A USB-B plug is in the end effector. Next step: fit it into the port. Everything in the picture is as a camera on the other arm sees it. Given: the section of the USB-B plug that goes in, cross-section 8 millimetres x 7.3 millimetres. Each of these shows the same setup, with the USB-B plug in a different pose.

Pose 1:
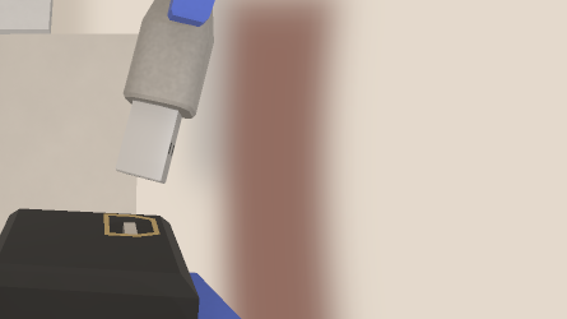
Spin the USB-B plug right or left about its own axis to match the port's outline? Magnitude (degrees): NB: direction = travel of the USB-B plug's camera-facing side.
right, 18°

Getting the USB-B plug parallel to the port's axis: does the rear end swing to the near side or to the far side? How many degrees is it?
near side, 16°
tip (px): (141, 177)
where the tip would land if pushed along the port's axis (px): (137, 237)
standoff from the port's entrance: 10.6 mm

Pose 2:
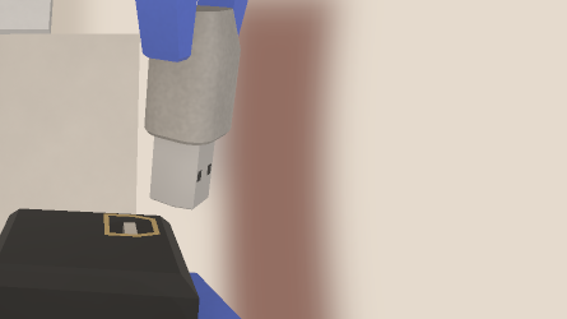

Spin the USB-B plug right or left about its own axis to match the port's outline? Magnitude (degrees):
right, 37°

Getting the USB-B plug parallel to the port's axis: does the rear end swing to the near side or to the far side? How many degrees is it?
far side, 8°
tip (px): (180, 197)
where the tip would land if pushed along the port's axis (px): (177, 236)
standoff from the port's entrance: 7.0 mm

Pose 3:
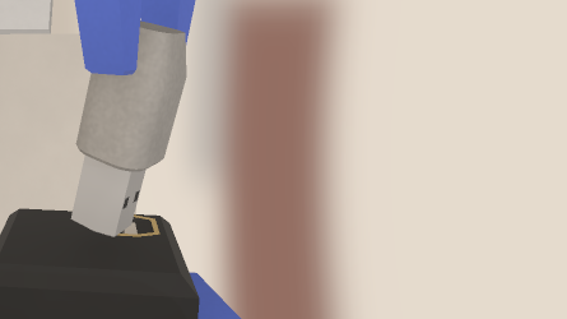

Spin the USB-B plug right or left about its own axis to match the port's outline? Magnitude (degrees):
right, 30°

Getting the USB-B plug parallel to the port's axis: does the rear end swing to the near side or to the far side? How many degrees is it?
far side, 7°
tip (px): (103, 222)
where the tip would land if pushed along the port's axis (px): (101, 247)
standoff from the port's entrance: 4.4 mm

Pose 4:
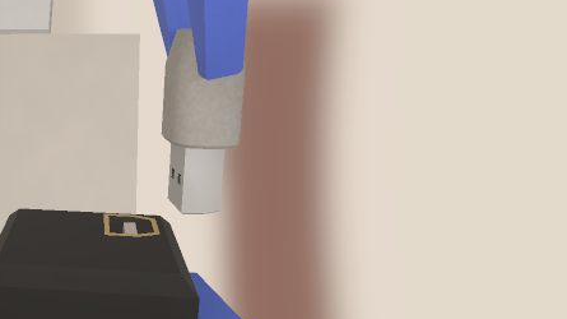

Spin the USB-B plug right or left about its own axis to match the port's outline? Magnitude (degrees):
left, 8°

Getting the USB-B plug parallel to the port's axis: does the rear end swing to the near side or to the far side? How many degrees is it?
0°
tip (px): (193, 206)
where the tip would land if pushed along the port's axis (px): (192, 226)
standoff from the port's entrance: 3.7 mm

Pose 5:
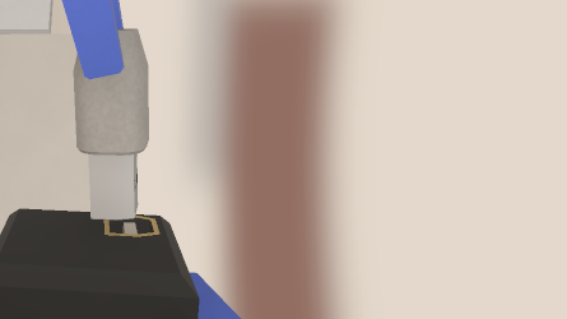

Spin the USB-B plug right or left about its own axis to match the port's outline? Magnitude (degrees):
right, 10°

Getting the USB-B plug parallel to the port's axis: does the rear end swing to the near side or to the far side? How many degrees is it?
far side, 2°
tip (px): (115, 211)
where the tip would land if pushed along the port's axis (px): (114, 229)
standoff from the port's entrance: 3.2 mm

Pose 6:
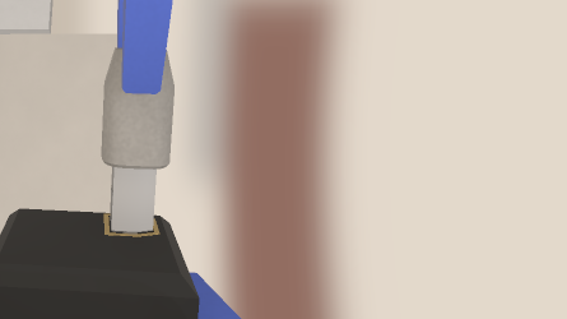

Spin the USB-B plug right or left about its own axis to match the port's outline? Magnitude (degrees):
0°

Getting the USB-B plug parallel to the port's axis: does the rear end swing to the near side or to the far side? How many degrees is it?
0°
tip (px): (130, 224)
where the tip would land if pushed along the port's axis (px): (130, 225)
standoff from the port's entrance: 0.2 mm

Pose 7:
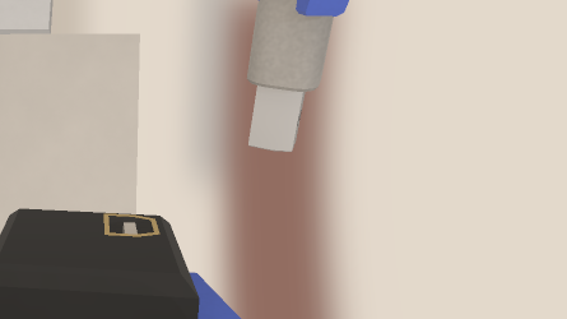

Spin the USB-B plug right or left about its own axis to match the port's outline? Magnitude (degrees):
right, 26°

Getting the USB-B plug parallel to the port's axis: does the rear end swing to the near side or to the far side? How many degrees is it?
far side, 10°
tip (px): (272, 143)
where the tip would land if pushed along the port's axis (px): (264, 217)
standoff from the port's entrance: 14.6 mm

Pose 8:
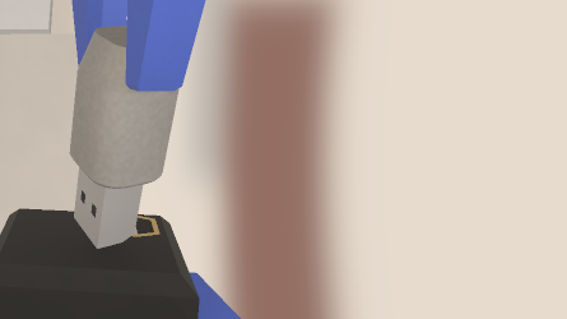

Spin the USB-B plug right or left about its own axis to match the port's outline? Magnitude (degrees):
left, 29°

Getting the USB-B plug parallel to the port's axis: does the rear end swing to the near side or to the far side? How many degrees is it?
far side, 16°
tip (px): (105, 228)
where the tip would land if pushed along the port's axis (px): (104, 249)
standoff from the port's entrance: 3.6 mm
